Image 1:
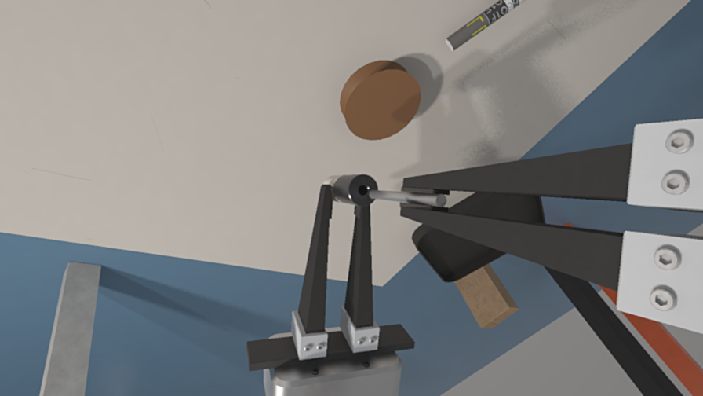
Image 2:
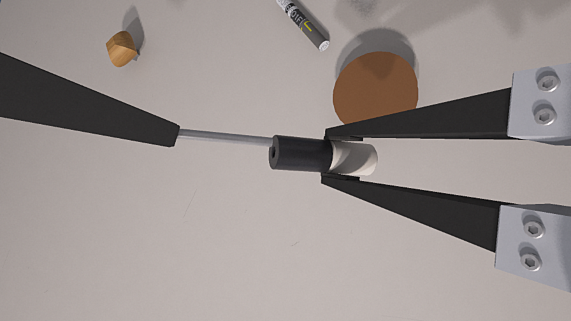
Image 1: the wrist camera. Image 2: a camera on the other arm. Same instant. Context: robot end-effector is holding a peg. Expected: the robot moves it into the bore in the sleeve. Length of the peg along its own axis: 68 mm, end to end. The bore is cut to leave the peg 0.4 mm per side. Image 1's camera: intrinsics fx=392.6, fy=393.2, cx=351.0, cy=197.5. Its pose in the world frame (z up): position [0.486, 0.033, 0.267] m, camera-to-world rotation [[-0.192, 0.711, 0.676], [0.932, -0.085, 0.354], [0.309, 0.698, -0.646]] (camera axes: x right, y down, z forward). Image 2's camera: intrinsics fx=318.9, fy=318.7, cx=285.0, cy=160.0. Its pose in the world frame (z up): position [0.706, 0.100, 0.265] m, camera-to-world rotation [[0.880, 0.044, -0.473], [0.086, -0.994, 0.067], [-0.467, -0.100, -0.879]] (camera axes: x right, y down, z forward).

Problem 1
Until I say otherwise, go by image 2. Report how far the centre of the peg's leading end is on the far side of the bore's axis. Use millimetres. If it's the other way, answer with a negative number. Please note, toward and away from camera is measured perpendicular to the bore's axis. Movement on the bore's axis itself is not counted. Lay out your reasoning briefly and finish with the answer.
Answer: Image 2: tip at [271, 142], bore at [273, 152]
Image 1: tip at [373, 194], bore at [363, 190]
Let g be the gap along the axis, d the offset away from image 2's camera, and s the offset downward in image 2
s ≈ -4.7 mm
In image 2 it looks 1.4 mm out along the axis: 0.95 g + 0.3 d = 1.4
In image 1 it looks 1.8 mm across the axis (down is positive): -1.0 d + 0.04 s = 1.8
Solving: g = 2.1 mm, d = -2.0 mm
So: -2.0

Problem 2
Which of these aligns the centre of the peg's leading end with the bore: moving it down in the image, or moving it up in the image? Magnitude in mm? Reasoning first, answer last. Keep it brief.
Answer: Tip at [271, 142], bore at [273, 152]
Gap along the axis ≈ 2.1 mm
Pushed straight in, it lands at [275, 142]
Its miss has a component of 9.6 px up in the image
Scale that way ≈ 2.03 px/mm
Offset = 9.6 / 2.03 = 4.7 mm
So: 4.7 mm down
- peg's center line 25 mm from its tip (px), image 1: [392, 196]
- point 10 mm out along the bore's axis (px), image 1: [370, 190]
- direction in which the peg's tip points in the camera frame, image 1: [-0.32, -0.04, 0.94]
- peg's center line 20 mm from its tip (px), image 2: [230, 138]
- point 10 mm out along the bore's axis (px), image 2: [253, 150]
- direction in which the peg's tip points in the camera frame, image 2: [0.94, 0.07, 0.34]
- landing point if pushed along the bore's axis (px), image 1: [371, 194]
